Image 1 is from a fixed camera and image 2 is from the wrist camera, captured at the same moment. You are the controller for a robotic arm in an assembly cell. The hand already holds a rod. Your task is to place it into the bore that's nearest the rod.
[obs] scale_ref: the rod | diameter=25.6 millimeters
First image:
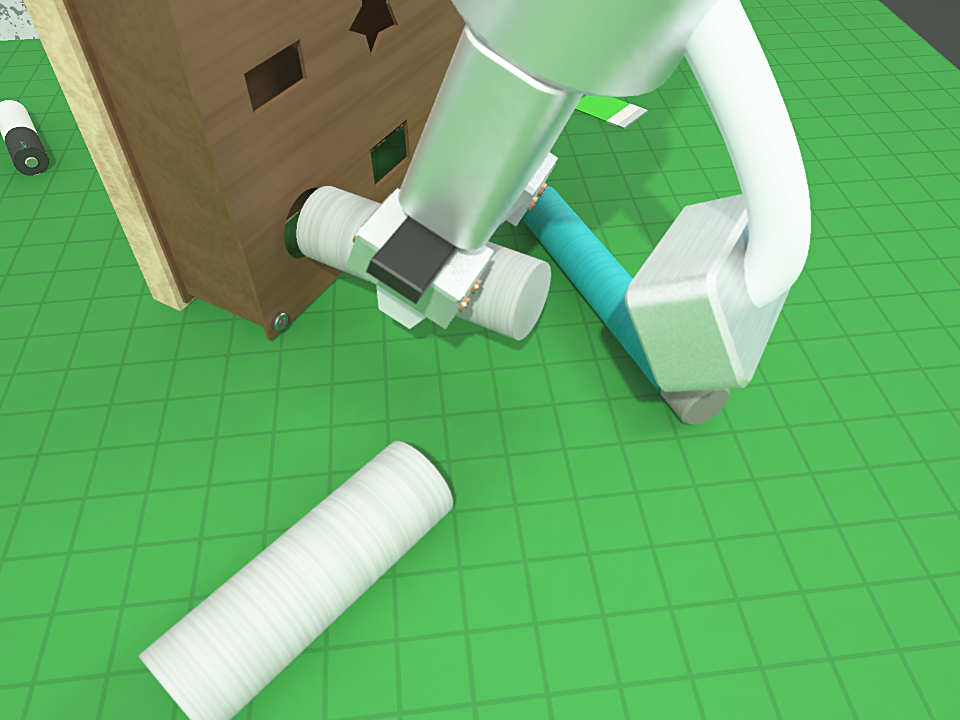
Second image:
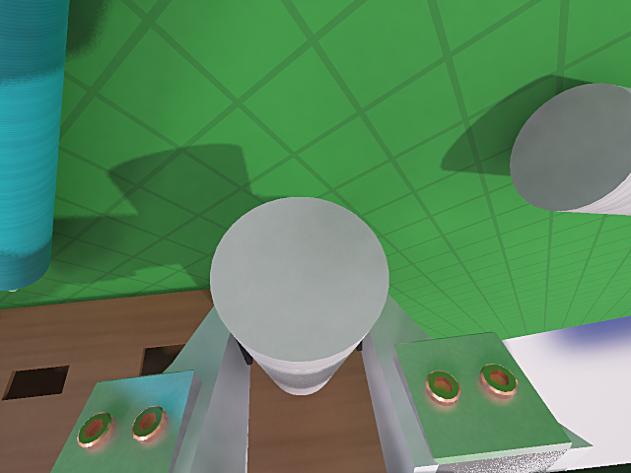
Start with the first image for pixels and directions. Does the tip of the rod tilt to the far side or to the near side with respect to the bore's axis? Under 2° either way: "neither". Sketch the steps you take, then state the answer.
Tip at [321, 222]
50 mm back along its center line: [444, 268]
If it were straight, that would be at [445, 267]
The difference has a component of 0.3 px to the near side
At about 1.31 px/mm, that's 0.3 / 1.31 = 0.2 mm
Its tail end leans asin(0.2 / 50) = 0° that way
Final answer: neither
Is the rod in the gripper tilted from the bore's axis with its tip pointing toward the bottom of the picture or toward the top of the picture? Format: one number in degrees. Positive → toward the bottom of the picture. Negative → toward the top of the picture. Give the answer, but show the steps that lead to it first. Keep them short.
Tip at [321, 222]
50 mm back along its center line: [444, 268]
If it were straight, that would be at [445, 267]
The difference has a component of 1.0 px toward the bottom of the picture
At about 3.12 px/mm, that's 1.0 / 3.12 = 0.3 mm
Its tail end leans asin(0.3 / 50) = 0° that way
Final answer: 0
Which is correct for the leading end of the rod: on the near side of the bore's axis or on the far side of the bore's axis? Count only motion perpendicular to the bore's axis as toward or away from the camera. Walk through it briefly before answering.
Tip at [321, 222], bore at [309, 224]
Gap along the axis ≈ 5.8 mm
Pushed straight in, it lands at [307, 217]
Its miss has a component of 3.3 px to the near side
Scale that way ≈ 1.72 px/mm
Offset = 3.3 / 1.72 = 1.9 mm
Final answer: near side
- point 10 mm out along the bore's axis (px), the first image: [332, 232]
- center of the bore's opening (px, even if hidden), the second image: [300, 352]
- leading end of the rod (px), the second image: [301, 357]
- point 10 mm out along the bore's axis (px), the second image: [300, 347]
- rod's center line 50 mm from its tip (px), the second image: [300, 323]
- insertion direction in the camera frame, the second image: [0.00, 0.51, 0.86]
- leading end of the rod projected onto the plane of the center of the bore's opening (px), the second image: [301, 359]
